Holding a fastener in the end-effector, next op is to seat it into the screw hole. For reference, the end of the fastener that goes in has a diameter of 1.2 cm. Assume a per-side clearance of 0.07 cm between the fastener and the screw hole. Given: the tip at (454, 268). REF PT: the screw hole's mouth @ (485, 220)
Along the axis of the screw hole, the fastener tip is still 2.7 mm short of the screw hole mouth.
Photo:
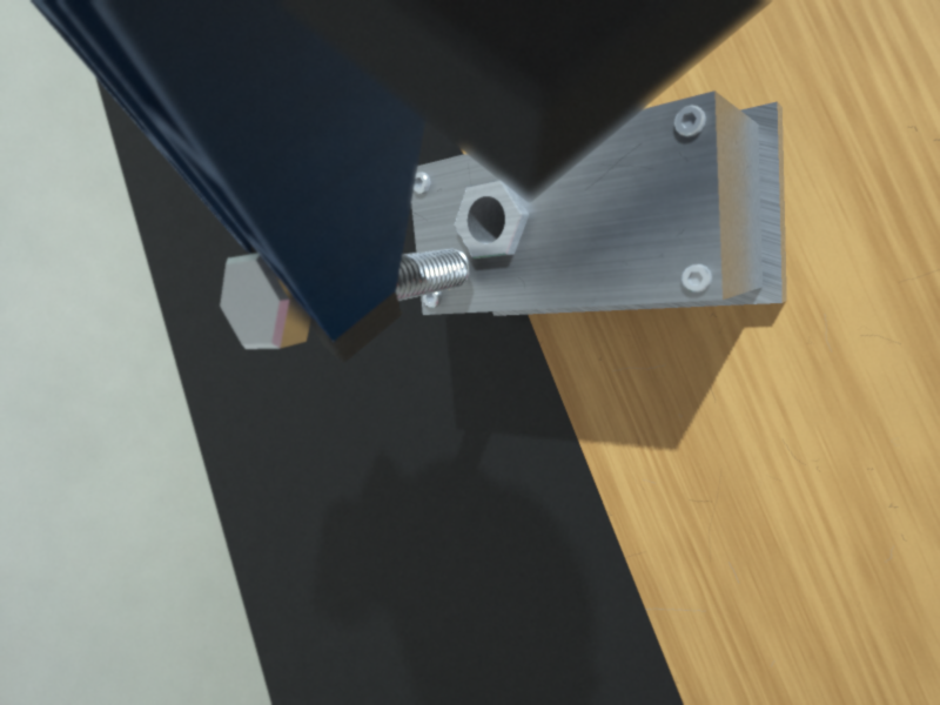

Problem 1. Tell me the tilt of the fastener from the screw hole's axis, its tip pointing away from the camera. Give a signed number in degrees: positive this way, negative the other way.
4
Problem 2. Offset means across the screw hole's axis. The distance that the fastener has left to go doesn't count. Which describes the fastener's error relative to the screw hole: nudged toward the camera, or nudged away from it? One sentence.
It's nudged away from the camera.
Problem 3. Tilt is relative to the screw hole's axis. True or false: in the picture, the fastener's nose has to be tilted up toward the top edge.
False
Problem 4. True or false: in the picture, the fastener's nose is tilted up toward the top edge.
True
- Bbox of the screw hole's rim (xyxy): [467, 196, 505, 243]
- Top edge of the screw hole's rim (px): (485, 196)
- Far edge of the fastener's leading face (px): (438, 268)
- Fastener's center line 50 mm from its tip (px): (331, 289)
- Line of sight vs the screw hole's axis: 35 degrees
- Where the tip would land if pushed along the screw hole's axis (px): (459, 267)
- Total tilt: 5 degrees
